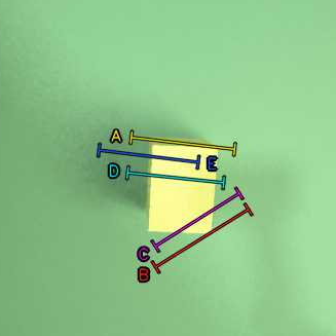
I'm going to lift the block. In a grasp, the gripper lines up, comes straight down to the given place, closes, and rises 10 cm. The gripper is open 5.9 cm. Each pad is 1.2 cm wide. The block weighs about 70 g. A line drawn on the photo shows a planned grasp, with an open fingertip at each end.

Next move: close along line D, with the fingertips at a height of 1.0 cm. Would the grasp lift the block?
Yes
